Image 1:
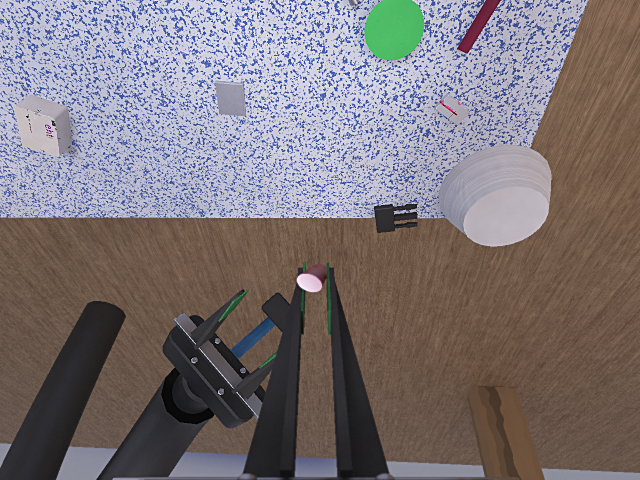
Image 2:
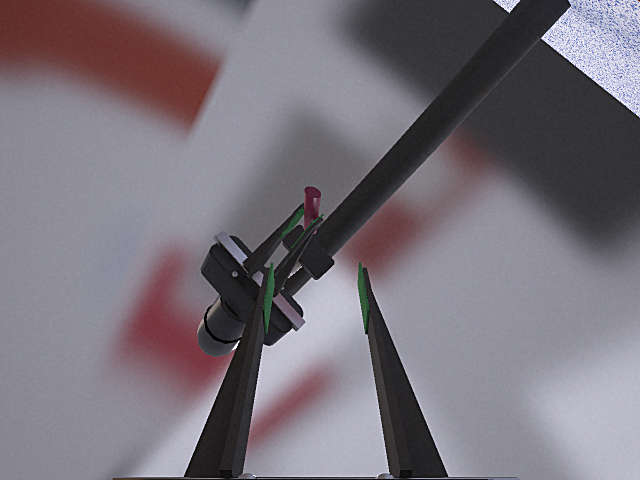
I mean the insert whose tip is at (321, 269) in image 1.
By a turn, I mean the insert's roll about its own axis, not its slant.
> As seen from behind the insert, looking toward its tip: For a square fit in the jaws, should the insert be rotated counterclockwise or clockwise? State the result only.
counterclockwise
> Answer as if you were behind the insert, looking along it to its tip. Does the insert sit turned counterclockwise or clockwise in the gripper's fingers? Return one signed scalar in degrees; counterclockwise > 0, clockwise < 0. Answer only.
-22
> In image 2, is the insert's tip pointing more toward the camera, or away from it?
toward
